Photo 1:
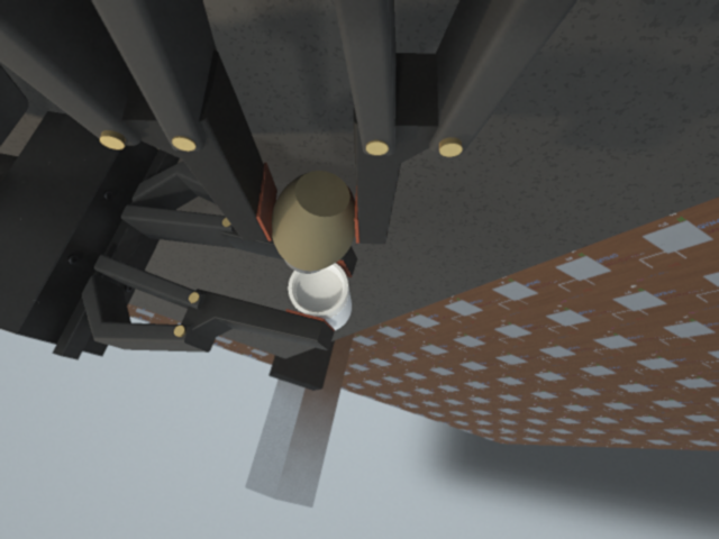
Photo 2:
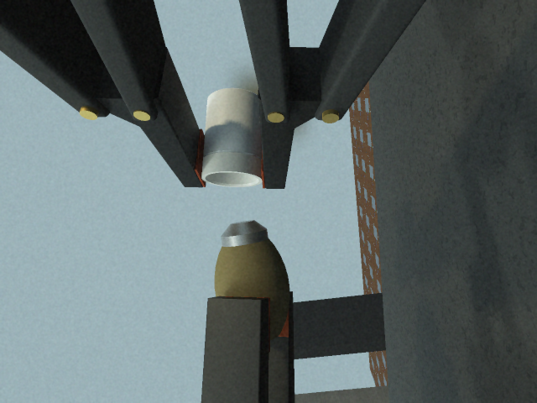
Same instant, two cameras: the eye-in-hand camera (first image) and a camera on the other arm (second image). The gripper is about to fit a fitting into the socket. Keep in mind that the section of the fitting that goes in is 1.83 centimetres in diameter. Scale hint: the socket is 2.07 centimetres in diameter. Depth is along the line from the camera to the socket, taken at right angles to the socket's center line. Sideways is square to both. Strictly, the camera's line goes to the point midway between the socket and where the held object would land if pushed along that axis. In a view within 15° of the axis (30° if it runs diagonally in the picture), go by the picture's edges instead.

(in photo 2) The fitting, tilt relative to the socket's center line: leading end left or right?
left

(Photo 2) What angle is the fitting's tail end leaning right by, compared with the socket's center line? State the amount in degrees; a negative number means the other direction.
12

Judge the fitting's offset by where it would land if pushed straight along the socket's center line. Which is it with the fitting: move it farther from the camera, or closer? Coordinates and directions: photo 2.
Move it farther from the camera, 5.5 mm.

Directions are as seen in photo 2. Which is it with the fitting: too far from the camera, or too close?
Too close to the camera, 5.5 mm.

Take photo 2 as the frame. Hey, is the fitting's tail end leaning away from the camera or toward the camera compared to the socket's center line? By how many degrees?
away, 11 degrees

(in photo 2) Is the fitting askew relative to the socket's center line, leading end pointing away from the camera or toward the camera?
toward
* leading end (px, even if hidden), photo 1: x=305, y=256
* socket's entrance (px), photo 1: x=318, y=286
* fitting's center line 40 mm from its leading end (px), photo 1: x=320, y=200
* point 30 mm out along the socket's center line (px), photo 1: x=308, y=262
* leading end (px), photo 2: x=242, y=222
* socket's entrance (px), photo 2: x=232, y=180
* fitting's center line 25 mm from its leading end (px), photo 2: x=252, y=285
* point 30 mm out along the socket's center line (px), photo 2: x=228, y=252
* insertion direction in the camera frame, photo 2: [0.02, -0.97, 0.23]
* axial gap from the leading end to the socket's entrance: 18.4 mm
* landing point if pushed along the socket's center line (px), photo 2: x=244, y=177
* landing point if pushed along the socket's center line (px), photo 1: x=311, y=271
